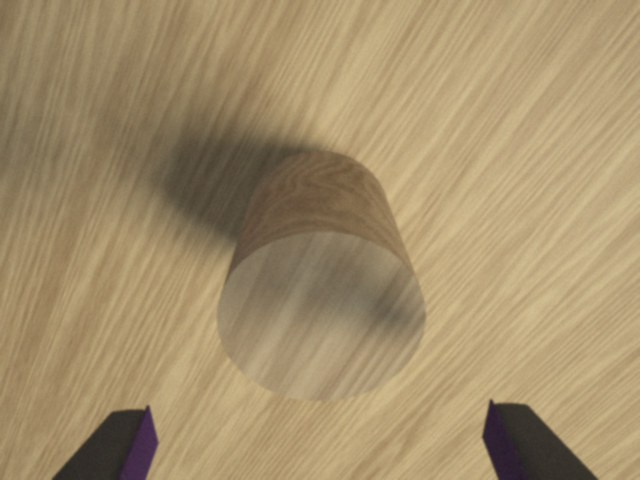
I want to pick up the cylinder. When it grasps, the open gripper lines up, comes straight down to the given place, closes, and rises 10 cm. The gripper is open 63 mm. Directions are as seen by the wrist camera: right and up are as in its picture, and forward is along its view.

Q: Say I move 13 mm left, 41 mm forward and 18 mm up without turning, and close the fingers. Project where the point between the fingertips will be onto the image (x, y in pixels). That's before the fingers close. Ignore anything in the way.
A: (274, 299)

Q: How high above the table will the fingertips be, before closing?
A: 40 mm

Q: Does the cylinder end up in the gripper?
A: No.

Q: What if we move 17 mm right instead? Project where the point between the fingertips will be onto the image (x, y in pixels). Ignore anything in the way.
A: (411, 421)

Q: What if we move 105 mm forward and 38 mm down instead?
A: (320, 412)
